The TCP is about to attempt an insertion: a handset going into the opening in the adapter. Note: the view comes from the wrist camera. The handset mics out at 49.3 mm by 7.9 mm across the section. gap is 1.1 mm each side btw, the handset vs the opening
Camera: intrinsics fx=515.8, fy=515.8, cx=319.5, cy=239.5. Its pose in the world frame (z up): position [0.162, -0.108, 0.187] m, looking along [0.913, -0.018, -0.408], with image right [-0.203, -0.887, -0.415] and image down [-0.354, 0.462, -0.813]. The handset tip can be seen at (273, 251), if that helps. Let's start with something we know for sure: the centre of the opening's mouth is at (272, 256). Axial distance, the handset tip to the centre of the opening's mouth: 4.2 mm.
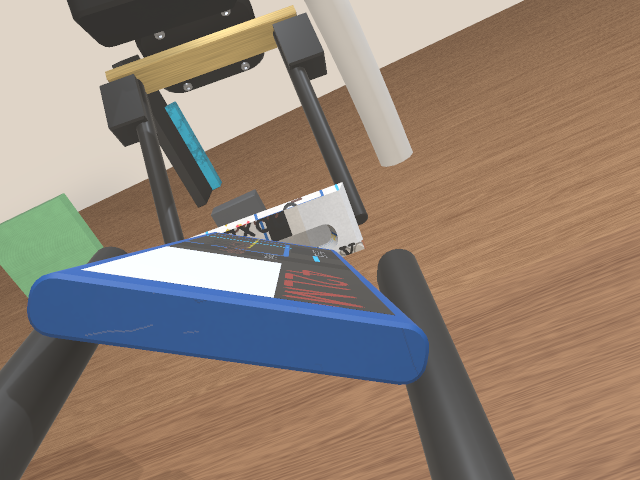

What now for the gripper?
Roll the handset 29° anticlockwise, as seen from its rear end. Move the handset 2.4 mm toward the bottom of the picture. Then slide it straight in.

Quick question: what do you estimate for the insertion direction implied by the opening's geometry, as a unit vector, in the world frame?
[0.94, 0.00, -0.35]

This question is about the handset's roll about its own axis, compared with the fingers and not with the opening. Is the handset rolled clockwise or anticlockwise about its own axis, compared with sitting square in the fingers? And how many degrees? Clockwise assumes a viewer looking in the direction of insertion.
clockwise, 8°

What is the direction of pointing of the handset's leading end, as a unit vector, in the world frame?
[0.94, 0.00, -0.34]

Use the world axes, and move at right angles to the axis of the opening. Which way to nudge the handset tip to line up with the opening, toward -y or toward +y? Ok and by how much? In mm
+y, 1.3 mm

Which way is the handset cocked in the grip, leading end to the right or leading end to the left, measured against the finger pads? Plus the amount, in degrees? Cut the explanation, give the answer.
left, 1°

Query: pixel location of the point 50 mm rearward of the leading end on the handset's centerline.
(265, 265)

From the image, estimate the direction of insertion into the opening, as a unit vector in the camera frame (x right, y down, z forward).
[-0.04, -0.05, 1.00]

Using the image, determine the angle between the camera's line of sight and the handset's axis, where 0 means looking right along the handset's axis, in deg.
5°

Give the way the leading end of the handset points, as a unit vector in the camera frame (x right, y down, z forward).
[-0.05, -0.05, 1.00]

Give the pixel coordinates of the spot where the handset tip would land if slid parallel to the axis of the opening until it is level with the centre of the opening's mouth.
(273, 250)

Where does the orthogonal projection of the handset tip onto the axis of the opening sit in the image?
(272, 257)
